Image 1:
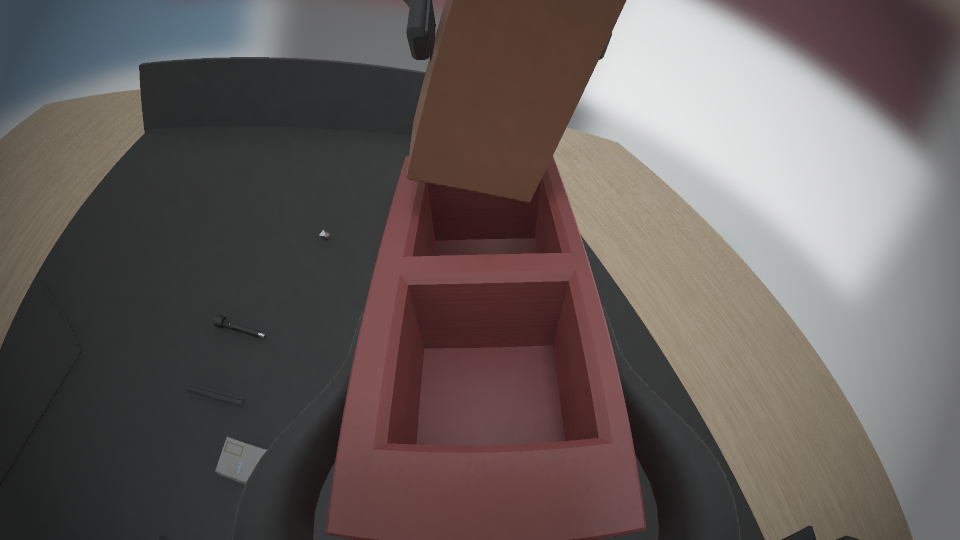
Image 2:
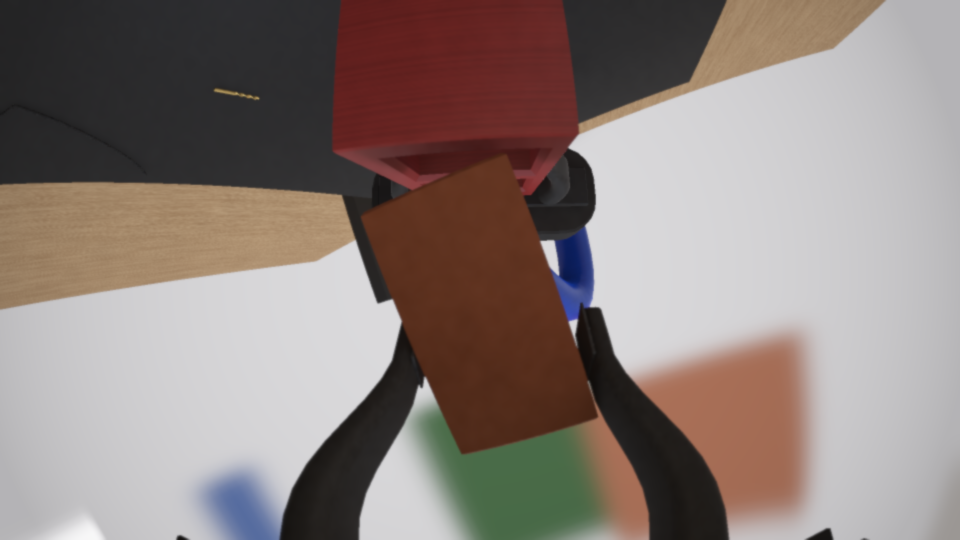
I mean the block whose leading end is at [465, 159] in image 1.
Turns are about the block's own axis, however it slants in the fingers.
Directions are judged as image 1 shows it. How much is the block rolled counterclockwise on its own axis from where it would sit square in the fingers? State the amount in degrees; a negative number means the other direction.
5
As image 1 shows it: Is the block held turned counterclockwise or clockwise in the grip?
Counterclockwise
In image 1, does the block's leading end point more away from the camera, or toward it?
Away
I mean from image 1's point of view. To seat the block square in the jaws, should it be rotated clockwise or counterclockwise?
Clockwise
